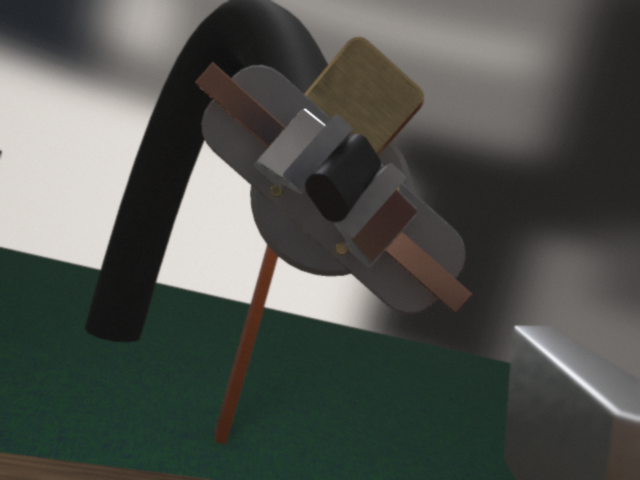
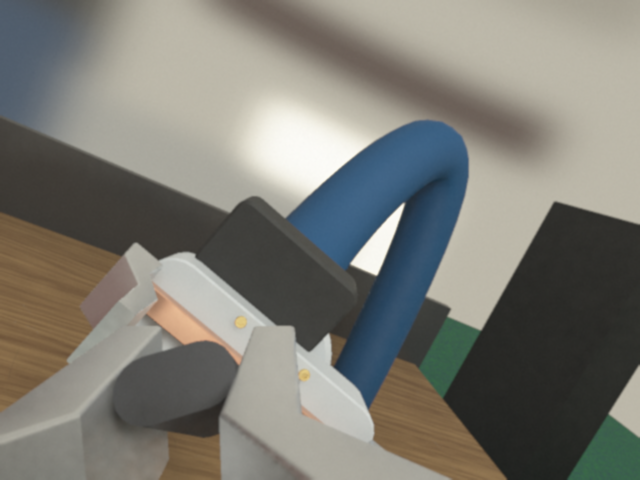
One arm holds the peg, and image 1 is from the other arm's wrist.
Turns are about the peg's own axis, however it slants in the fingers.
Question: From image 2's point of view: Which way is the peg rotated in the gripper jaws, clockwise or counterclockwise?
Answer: counterclockwise

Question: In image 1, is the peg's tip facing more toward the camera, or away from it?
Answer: toward

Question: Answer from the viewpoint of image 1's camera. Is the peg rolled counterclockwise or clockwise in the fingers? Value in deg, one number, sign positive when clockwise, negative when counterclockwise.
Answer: 17
